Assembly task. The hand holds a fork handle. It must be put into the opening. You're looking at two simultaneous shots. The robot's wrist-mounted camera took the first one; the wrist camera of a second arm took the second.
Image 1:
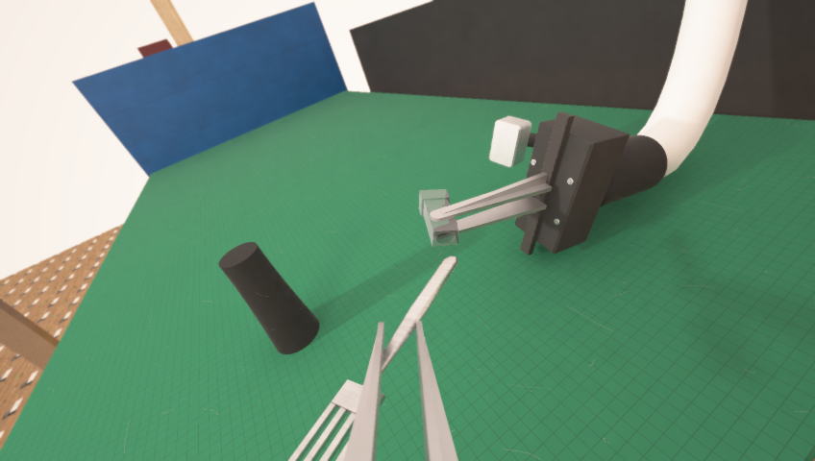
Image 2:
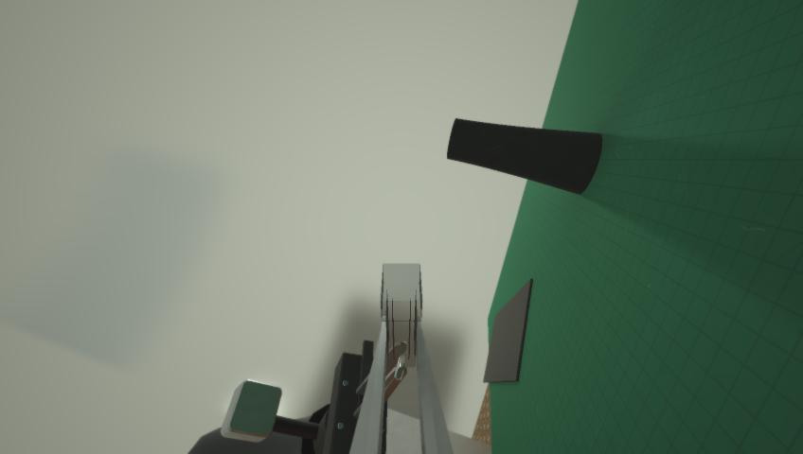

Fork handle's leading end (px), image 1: (453, 258)
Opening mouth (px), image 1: (446, 238)
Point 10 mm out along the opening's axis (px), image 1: (449, 248)
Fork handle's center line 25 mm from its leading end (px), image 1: (434, 286)
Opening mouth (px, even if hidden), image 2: (401, 351)
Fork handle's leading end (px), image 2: (399, 372)
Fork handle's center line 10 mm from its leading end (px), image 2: (399, 369)
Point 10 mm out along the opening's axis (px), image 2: (401, 362)
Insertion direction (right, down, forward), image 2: [0.00, -0.79, -0.61]
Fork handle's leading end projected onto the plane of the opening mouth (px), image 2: (399, 350)
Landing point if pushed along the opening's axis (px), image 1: (445, 237)

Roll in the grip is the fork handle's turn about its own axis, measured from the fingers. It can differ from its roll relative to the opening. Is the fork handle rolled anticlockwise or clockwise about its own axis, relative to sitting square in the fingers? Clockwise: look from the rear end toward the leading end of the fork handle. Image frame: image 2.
Anticlockwise

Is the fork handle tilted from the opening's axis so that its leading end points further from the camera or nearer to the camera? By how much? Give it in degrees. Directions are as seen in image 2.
36.0° nearer

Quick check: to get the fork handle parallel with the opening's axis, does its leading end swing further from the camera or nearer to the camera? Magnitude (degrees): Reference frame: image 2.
36.0° further

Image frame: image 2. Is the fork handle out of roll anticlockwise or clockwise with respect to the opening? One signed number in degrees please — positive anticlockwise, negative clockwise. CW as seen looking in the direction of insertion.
+17.2

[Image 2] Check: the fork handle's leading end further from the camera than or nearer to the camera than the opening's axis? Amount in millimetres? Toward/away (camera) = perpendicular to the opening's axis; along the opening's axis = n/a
0 mm
